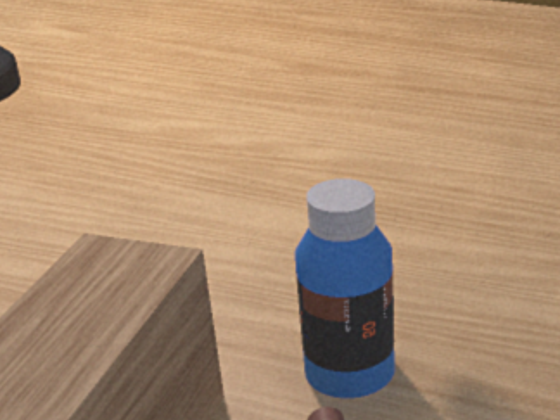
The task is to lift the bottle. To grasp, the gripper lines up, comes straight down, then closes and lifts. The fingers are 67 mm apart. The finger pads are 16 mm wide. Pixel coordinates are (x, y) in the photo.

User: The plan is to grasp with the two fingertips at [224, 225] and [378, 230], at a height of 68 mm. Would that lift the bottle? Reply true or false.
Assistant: false
